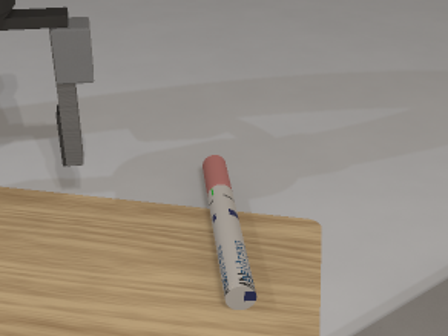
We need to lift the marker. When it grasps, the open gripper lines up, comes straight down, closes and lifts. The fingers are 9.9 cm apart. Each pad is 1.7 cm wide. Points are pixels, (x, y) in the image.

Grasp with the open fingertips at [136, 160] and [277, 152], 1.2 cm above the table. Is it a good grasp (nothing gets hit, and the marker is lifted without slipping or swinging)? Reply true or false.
false
